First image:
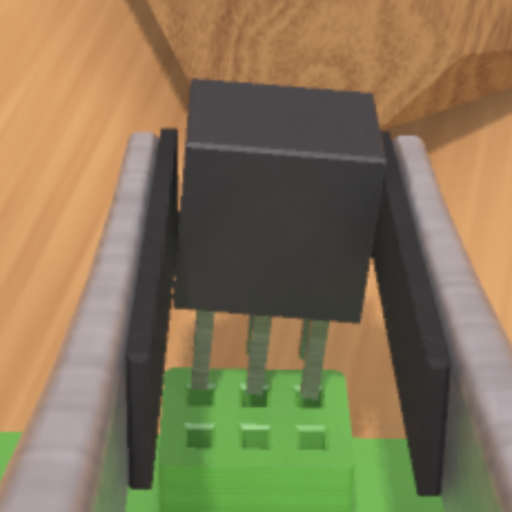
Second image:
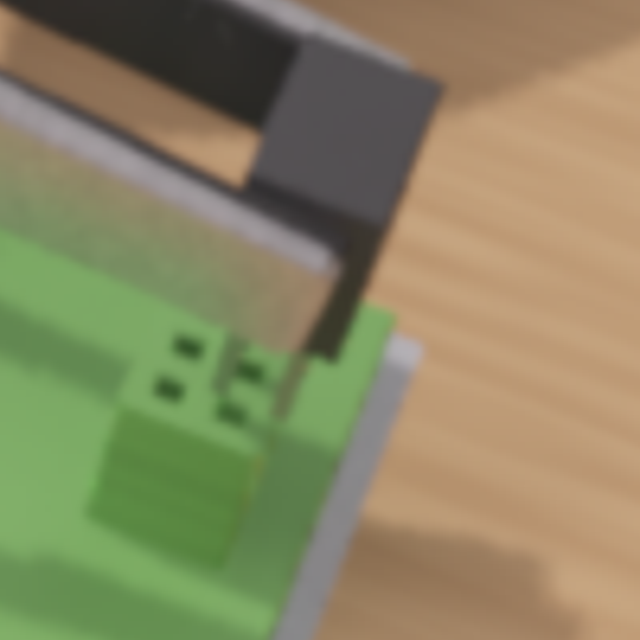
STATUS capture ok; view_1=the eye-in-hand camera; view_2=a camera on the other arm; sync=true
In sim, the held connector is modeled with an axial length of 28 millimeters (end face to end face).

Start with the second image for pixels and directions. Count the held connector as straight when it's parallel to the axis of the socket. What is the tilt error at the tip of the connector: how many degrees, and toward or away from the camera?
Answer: 4° away from the camera
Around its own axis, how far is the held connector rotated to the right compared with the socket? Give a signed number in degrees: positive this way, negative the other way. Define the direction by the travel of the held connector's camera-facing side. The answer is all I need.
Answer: 0
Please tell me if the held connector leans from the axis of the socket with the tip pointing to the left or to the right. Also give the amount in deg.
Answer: 0 deg
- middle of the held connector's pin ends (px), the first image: (254, 368)
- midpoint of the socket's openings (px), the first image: (255, 415)
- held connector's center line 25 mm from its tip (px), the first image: (281, 142)
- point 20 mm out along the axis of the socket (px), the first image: (258, 237)
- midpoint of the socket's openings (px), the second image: (220, 358)
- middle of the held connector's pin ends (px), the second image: (269, 354)
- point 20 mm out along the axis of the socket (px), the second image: (279, 181)
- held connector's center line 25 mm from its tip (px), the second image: (340, 147)
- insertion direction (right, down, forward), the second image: [-0.20, 0.74, 0.65]
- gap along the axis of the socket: 2 mm
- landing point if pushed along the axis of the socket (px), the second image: (262, 373)
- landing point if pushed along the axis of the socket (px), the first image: (253, 387)
